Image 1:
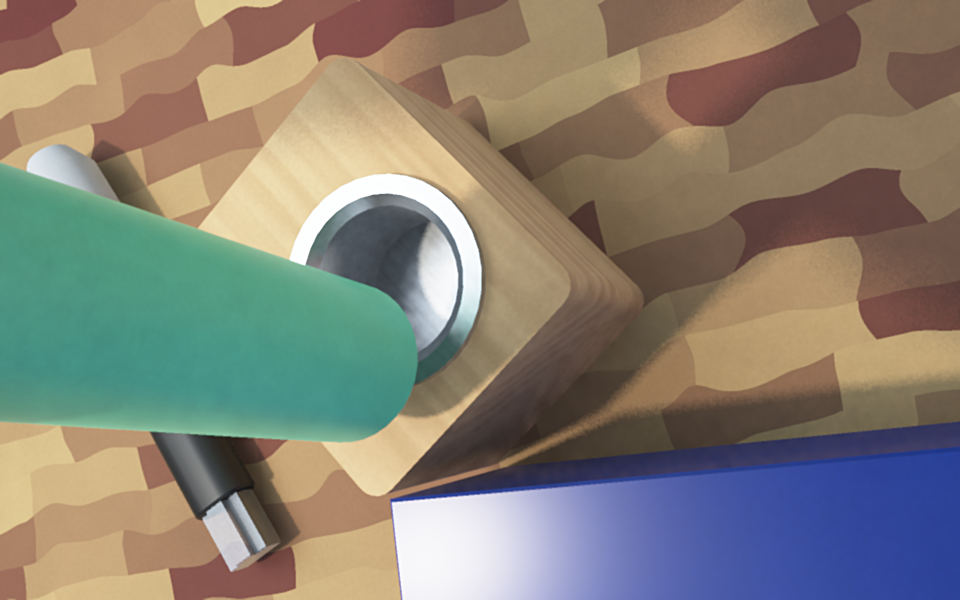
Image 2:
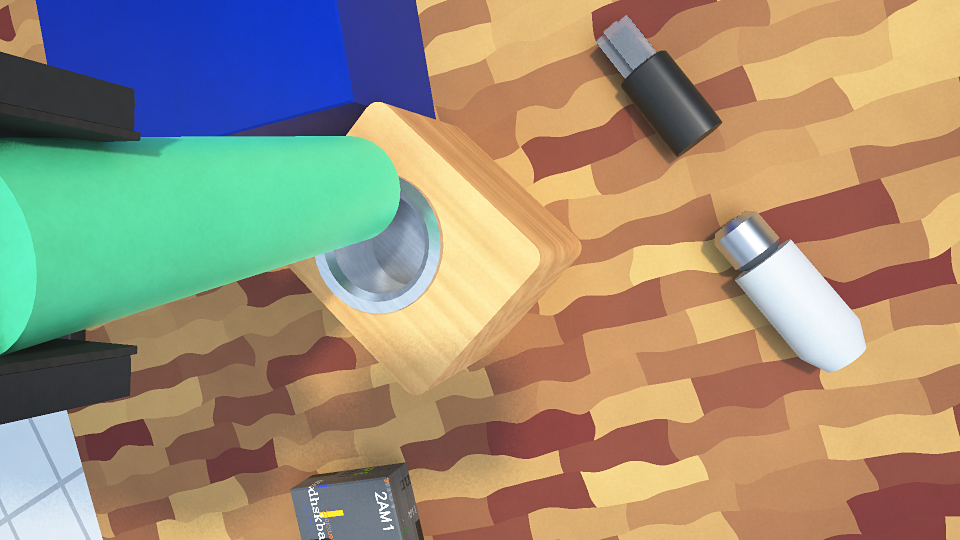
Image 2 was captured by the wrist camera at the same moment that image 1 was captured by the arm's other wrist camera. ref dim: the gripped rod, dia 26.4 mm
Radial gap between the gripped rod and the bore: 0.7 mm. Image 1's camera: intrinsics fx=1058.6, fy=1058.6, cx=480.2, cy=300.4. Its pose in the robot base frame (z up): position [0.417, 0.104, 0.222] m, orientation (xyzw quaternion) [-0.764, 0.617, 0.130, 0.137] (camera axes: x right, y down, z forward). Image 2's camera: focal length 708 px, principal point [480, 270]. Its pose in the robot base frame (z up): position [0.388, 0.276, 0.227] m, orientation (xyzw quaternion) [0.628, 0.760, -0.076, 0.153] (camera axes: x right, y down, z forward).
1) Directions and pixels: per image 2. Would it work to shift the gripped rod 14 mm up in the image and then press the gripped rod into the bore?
No. That move goes the wrong way. Tilt the gripped rod's tail end 6 degrees up in the image and 2 degrees farther from the camera, pivoting on its tip. Shift the gripped rod 14 mm down in the image. Then slide it straight in.
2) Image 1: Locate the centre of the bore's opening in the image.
[380, 282]
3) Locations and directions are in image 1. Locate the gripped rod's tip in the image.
[346, 362]
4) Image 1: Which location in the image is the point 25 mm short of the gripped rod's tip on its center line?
[257, 345]
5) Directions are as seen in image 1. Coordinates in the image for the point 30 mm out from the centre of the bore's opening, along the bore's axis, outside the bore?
[289, 269]
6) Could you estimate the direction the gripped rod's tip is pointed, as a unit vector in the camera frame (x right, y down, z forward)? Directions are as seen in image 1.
[0.40, 0.15, 0.90]
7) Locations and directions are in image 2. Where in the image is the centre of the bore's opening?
[374, 243]
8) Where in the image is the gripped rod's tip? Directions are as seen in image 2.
[351, 189]
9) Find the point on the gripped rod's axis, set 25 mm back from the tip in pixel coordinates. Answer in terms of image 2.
[299, 197]
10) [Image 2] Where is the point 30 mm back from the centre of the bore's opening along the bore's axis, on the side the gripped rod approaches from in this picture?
[313, 248]
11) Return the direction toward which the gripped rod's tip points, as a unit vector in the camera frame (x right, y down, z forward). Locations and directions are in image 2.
[0.29, -0.18, 0.94]
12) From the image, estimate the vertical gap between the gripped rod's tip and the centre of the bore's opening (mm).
12
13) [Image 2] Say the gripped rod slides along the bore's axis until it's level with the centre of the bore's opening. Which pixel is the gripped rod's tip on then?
[373, 190]
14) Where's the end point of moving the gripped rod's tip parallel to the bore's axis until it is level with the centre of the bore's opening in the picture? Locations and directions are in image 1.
[378, 362]
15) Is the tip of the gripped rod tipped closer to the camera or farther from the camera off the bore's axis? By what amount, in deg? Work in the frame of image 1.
2 degrees closer
